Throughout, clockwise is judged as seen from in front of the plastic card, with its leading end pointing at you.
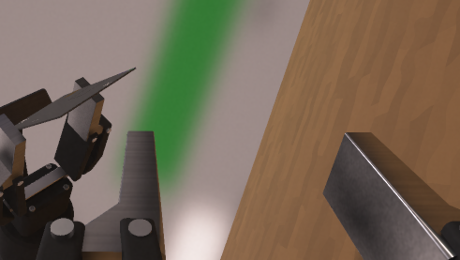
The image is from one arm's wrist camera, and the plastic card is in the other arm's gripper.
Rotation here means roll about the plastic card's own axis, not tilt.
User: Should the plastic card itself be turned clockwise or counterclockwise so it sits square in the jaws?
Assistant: Clockwise
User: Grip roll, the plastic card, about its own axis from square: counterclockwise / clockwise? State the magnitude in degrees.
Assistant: Counterclockwise, 5.2°
